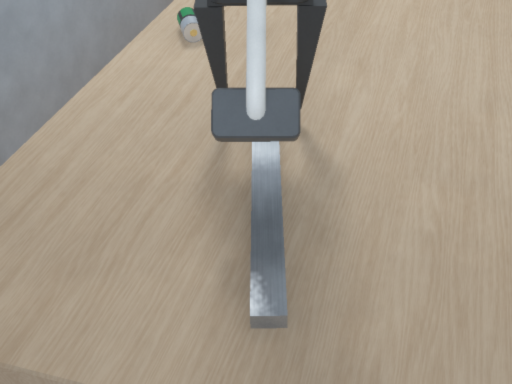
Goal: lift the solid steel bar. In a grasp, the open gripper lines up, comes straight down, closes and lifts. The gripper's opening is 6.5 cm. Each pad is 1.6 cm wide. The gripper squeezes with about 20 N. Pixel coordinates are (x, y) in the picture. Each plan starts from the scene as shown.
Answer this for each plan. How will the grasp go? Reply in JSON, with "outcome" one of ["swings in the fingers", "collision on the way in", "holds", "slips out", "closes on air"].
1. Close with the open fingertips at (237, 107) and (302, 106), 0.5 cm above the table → {"outcome": "swings in the fingers"}
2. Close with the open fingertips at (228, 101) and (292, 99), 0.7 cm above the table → {"outcome": "closes on air"}
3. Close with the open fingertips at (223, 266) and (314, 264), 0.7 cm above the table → {"outcome": "swings in the fingers"}
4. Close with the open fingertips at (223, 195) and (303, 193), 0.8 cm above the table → {"outcome": "holds"}
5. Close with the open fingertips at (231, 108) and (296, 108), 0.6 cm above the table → {"outcome": "swings in the fingers"}
